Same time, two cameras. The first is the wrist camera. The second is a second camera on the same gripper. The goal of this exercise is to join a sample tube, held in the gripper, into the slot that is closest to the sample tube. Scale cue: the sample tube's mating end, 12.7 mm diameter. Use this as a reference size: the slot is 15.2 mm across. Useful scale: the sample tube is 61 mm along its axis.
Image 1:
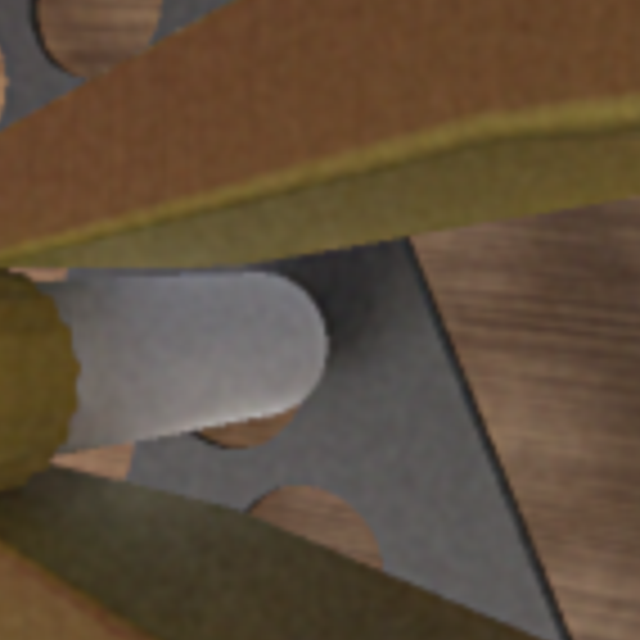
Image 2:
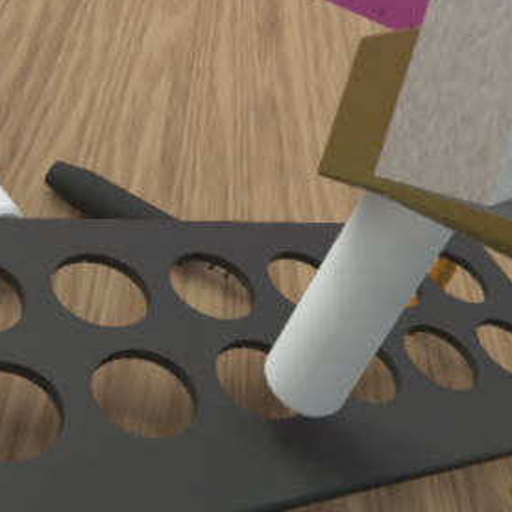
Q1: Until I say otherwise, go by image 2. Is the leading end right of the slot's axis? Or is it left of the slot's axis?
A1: right
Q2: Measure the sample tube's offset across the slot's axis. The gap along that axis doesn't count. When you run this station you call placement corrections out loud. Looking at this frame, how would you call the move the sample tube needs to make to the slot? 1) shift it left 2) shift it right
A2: 1
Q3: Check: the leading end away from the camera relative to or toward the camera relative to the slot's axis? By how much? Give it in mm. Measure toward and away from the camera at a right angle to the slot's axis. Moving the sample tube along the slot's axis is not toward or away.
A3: toward, 4 mm
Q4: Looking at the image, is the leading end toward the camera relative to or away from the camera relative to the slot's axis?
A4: toward
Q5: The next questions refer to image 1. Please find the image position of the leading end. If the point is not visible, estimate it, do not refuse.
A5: (263, 343)
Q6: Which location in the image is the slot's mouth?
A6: (230, 369)
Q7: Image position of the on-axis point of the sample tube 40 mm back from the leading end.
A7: (33, 369)
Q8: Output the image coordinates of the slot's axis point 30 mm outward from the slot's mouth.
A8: (72, 391)
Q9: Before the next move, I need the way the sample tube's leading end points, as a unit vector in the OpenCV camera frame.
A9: [0.59, 0.00, 0.81]
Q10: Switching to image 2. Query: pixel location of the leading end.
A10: (302, 384)
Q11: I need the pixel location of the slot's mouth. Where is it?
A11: (263, 377)
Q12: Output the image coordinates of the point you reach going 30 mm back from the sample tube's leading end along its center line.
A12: (399, 227)
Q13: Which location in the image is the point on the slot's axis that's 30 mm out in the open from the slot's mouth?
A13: (352, 226)
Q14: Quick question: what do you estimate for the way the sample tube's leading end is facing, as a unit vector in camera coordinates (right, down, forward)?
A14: [-0.46, 0.81, 0.35]
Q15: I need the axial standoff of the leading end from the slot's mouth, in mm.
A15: 6 mm
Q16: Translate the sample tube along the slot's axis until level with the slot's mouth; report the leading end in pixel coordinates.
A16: (284, 413)
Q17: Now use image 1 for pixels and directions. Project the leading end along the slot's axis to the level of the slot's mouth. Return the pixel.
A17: (290, 340)
